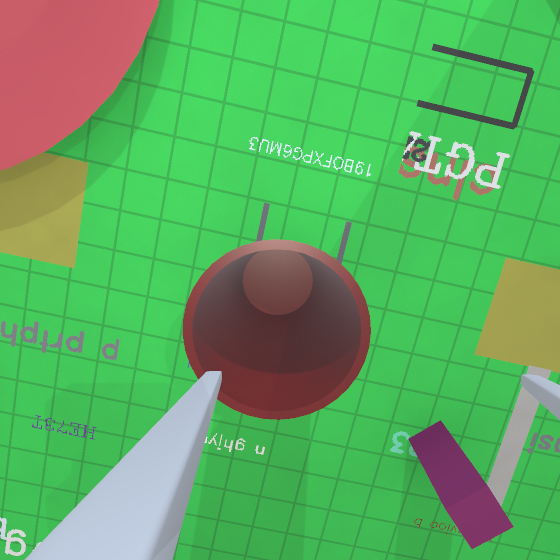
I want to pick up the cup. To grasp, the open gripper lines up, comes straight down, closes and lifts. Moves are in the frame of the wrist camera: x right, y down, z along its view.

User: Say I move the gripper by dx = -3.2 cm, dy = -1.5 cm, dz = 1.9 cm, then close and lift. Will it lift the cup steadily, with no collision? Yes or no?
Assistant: Yes

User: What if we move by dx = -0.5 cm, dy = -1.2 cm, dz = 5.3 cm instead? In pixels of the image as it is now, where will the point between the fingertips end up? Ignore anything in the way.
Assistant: (336, 324)

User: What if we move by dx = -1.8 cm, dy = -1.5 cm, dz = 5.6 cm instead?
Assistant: (306, 318)

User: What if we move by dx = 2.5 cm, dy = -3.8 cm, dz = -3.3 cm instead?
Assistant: (499, 258)

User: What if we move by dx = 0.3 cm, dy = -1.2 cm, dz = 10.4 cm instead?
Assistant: (338, 315)

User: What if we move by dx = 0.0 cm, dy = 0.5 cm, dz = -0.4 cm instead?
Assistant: (374, 397)

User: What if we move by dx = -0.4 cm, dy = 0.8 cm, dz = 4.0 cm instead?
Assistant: (342, 375)

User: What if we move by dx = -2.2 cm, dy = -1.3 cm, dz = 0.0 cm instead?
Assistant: (304, 339)

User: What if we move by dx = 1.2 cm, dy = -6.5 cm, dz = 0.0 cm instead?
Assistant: (407, 181)
